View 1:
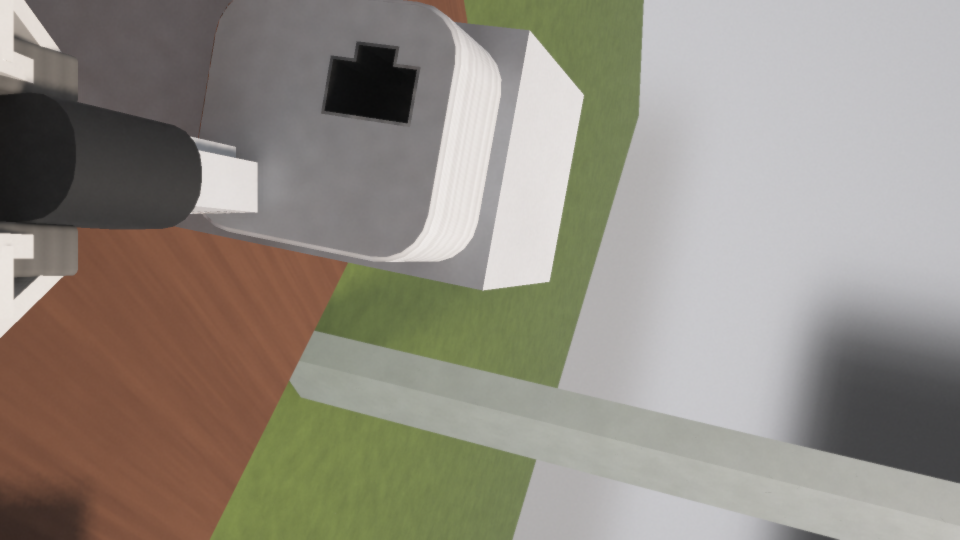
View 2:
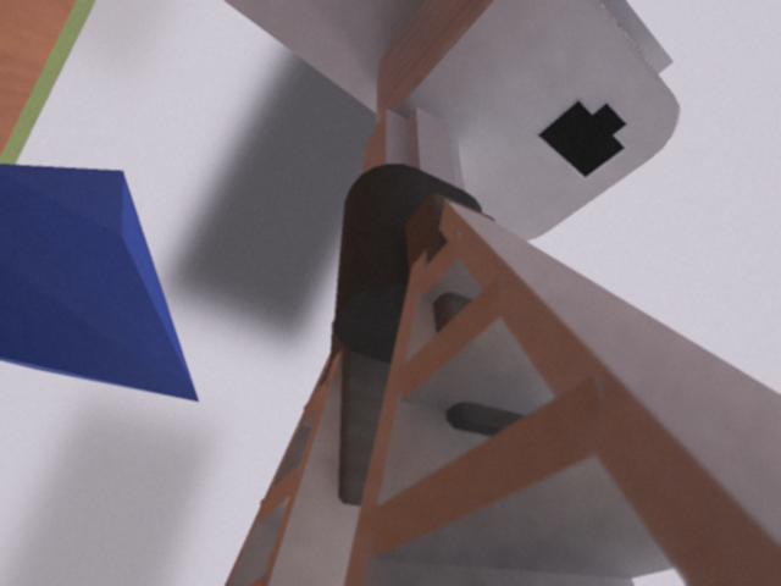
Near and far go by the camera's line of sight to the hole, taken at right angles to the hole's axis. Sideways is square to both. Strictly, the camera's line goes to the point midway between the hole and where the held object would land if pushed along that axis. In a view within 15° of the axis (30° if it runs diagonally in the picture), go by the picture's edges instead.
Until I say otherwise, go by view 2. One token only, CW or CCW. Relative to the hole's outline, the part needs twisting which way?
CW
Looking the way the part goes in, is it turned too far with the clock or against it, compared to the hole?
Against it
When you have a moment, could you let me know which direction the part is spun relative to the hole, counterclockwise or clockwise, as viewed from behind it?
Counterclockwise
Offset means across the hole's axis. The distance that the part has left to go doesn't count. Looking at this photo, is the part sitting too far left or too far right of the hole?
It's sitting too far left.
